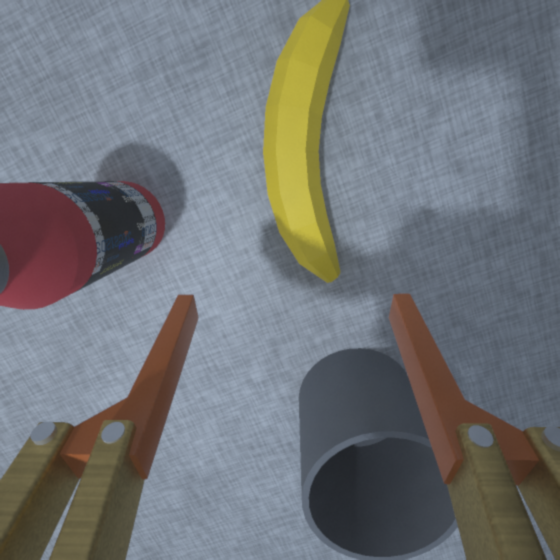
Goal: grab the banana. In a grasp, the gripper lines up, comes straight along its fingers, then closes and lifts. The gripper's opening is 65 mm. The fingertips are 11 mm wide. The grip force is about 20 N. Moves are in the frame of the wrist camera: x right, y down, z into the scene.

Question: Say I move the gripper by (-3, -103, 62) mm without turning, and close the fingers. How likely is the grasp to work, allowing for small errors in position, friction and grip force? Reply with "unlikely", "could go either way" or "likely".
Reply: could go either way

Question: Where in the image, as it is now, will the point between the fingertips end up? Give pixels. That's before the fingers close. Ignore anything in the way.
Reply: (281, 94)

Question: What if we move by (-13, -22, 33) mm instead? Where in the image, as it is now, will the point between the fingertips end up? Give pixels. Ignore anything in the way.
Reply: (258, 248)

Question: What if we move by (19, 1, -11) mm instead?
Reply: (356, 311)

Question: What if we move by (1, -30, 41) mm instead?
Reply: (292, 233)

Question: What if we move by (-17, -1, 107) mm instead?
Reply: (259, 292)
